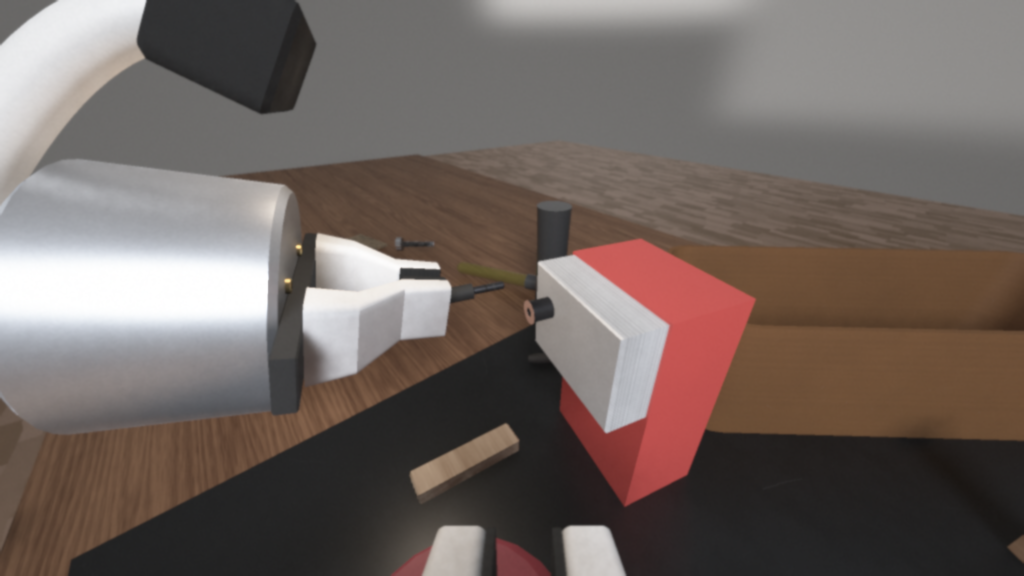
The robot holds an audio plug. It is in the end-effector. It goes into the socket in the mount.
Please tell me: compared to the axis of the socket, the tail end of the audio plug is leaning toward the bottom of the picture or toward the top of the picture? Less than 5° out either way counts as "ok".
ok
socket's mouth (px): (529, 312)
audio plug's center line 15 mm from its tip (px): (470, 291)
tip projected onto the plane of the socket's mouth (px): (504, 284)
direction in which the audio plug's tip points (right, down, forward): [0.94, -0.19, 0.27]

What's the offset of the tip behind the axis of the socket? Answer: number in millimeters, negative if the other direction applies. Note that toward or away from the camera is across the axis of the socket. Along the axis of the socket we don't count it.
23.0
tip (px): (503, 284)
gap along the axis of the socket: 0.3 mm

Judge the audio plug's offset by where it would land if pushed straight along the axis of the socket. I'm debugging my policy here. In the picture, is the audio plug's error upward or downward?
Upward

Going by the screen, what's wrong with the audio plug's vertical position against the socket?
It's high
